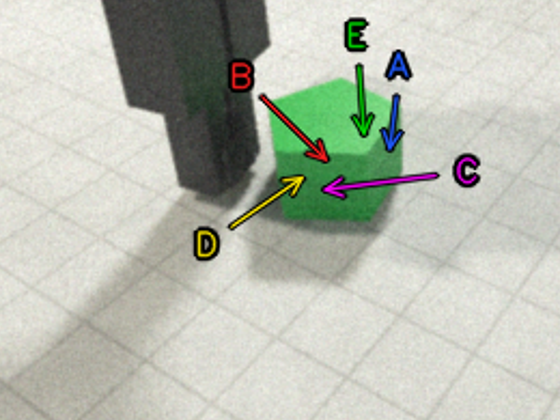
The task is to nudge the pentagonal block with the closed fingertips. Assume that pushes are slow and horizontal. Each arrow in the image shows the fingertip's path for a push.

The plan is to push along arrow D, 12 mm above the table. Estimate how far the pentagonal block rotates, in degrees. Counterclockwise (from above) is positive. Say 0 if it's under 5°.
0
